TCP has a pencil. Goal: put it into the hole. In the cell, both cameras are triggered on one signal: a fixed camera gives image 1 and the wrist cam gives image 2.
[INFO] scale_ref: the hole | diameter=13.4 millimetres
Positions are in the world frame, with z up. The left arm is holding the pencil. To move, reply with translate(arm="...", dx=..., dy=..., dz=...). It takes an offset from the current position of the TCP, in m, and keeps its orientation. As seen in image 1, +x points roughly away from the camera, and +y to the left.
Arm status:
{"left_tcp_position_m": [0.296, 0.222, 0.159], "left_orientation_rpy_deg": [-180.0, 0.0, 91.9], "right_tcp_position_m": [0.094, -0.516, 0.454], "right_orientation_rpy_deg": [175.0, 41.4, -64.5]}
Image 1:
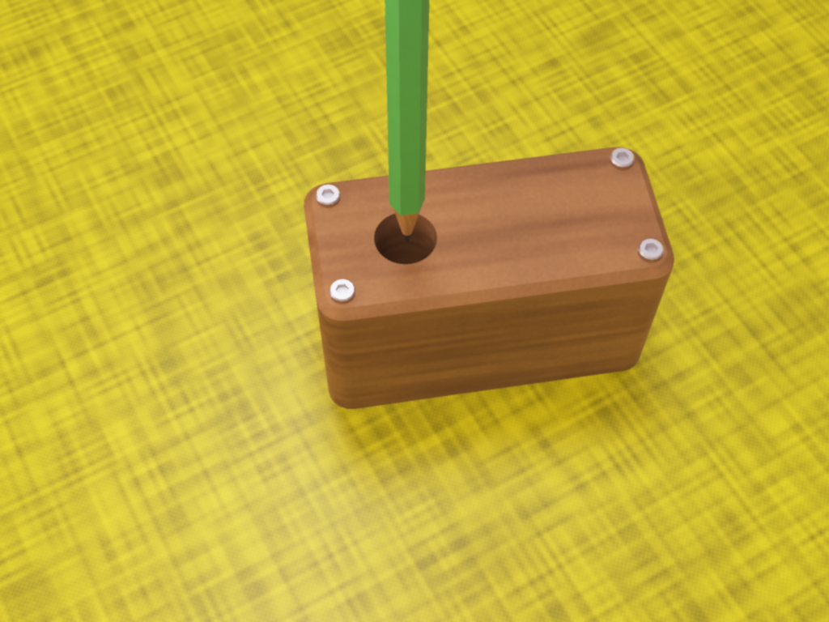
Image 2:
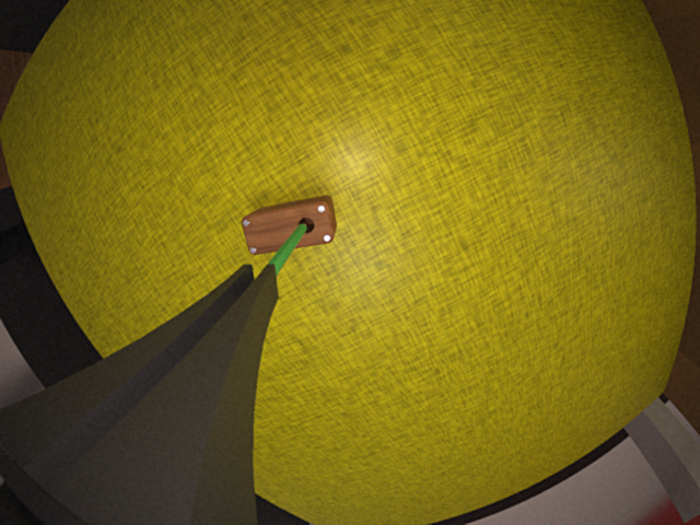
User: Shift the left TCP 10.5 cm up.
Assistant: translate(arm="left", dx=0.000, dy=0.000, dz=0.105)
